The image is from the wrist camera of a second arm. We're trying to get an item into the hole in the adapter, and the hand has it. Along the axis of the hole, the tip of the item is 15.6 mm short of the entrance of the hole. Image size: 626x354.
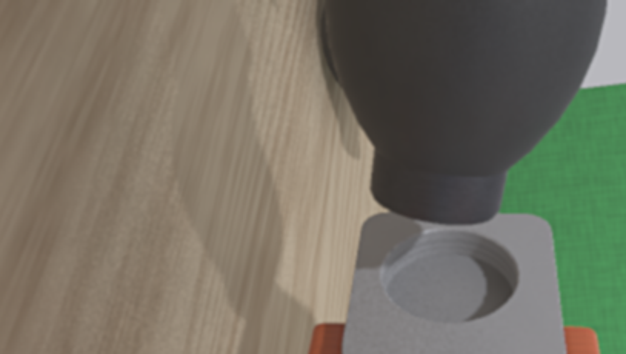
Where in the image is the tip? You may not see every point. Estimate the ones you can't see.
(434, 202)

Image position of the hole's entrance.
(449, 272)

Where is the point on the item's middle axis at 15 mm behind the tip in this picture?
(449, 106)

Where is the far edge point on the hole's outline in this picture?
(449, 228)

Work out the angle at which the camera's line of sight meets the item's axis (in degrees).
72

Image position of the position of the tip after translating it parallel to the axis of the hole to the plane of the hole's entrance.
(435, 273)

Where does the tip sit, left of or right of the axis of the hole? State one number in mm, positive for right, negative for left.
-3

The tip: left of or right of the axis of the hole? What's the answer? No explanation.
left

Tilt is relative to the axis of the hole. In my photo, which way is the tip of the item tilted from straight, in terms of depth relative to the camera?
Toward the camera

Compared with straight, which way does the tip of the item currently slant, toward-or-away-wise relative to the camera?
Toward the camera

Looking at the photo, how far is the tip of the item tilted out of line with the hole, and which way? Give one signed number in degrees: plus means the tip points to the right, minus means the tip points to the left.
-9°

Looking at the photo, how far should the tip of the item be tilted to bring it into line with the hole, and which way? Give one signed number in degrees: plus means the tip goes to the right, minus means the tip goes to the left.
9°
